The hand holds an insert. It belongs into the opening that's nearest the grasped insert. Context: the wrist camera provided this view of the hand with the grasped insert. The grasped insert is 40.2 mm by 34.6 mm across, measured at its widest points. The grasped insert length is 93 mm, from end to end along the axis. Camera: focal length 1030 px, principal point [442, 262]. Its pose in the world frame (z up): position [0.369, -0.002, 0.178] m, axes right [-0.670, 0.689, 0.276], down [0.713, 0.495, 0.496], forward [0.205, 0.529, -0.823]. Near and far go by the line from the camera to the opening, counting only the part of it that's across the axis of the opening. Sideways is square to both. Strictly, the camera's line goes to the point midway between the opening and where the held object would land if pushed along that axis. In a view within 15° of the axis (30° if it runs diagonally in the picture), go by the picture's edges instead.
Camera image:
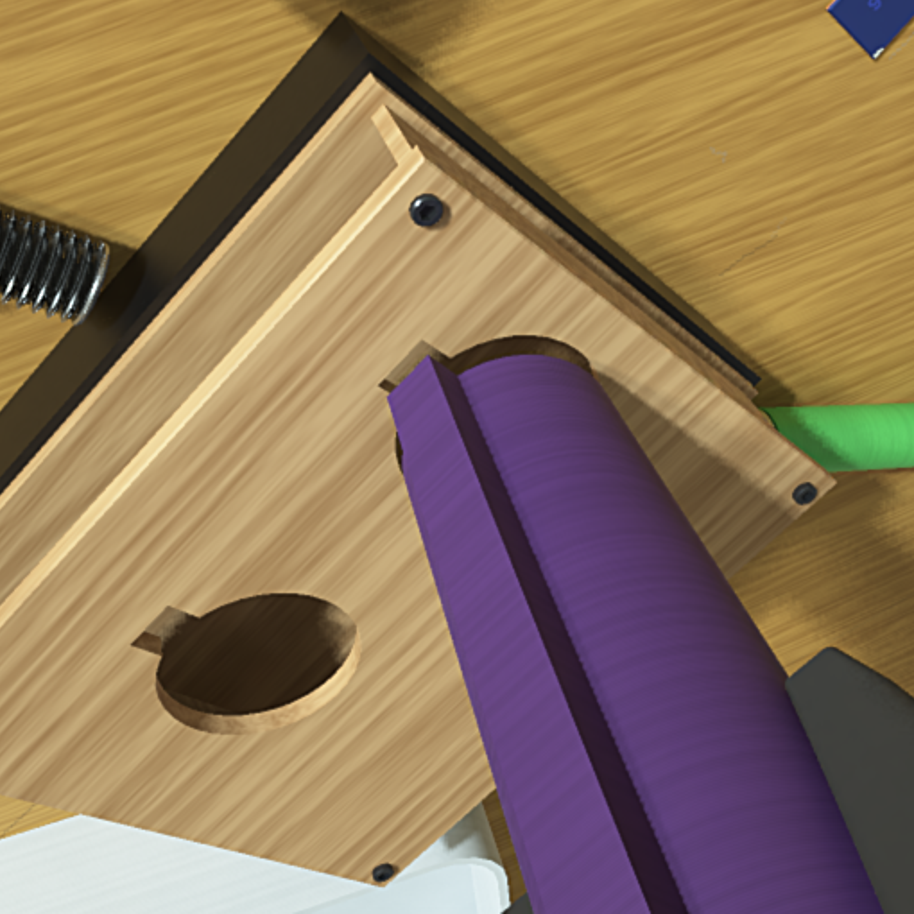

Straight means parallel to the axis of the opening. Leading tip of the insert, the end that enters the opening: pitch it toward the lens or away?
Toward the lens

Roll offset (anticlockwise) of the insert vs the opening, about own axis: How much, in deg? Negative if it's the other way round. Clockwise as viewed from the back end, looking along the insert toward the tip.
-1

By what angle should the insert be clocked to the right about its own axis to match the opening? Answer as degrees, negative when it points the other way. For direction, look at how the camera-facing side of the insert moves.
-1

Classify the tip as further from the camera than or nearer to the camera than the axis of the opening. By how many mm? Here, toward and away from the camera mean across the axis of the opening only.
nearer, 1.3 mm

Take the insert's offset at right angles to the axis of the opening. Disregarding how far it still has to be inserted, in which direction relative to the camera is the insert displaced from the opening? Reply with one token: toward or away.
toward

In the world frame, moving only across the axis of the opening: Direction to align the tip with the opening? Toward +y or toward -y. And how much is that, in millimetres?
+y, 1.3 mm

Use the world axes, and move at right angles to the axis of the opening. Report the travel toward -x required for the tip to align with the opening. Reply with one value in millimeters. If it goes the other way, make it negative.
-0.2

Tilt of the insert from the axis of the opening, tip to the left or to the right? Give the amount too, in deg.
right, 2°

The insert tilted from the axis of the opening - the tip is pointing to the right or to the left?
right

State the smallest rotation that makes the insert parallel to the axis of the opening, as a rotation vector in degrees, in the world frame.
[-5, 0, 0]

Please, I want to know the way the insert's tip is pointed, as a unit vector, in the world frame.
[0.01, 0.09, -1.00]

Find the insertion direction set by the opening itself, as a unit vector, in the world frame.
[0.00, 0.00, -1.00]

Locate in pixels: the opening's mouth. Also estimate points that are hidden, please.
[501, 426]

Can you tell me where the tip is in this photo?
[509, 444]

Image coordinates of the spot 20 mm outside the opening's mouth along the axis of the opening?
[545, 512]

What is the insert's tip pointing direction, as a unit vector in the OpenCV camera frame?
[-0.22, -0.45, 0.87]

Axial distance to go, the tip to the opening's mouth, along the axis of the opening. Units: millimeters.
5.6 mm

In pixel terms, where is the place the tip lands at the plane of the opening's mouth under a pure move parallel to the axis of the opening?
[497, 422]

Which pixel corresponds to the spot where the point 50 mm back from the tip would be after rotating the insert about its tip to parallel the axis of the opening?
[649, 718]

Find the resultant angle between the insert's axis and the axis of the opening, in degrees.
5°
